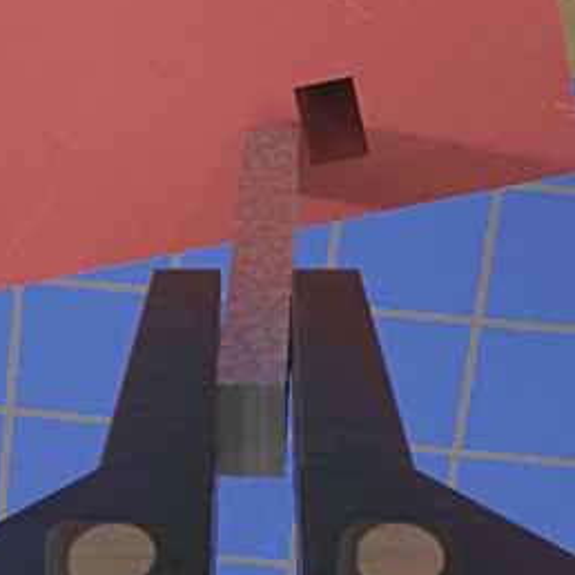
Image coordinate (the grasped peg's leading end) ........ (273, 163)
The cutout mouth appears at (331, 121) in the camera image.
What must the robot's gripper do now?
Tilt the grasped peg's back end 3° right, pivoting on its leading end. Roll it 13° counterclockwise, as seen from its back end. Shift the grasped peg 0.0055 m right and 0.0024 m closer to the camera. Then push it straight in.

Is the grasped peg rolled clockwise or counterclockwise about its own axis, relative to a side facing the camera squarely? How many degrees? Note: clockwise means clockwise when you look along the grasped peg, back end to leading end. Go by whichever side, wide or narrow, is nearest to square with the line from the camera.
4° counterclockwise
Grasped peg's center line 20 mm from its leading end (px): (261, 299)
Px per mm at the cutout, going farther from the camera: 10.2
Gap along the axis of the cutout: 0.0025 m
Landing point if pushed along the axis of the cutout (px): (272, 149)
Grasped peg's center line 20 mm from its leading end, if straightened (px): (275, 297)
